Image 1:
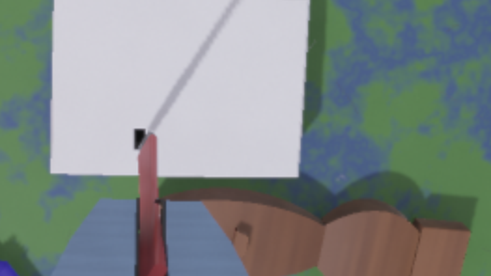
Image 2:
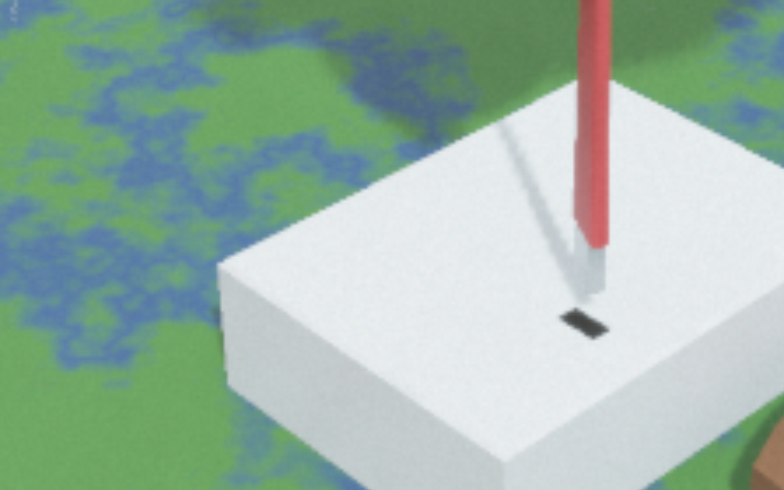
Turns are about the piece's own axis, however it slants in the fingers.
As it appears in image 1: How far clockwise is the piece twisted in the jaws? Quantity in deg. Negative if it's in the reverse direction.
+28
